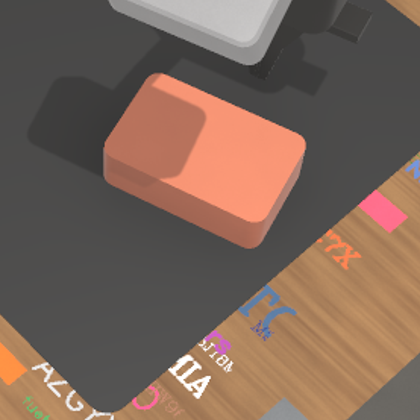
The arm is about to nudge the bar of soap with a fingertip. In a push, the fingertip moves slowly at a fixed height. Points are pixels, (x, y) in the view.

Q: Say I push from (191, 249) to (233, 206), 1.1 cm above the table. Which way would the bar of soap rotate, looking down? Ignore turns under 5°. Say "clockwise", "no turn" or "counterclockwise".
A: counterclockwise
